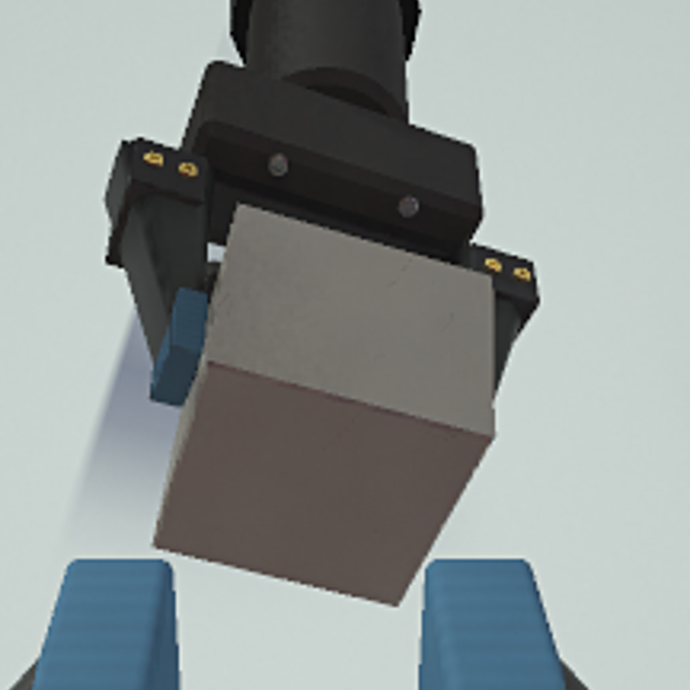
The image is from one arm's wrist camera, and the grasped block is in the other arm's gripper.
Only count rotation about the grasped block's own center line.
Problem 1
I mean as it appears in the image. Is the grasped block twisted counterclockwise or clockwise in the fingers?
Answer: Counterclockwise
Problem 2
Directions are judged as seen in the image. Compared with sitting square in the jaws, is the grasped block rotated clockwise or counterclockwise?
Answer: Counterclockwise
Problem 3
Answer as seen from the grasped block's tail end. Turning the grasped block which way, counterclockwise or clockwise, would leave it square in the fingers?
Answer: Counterclockwise
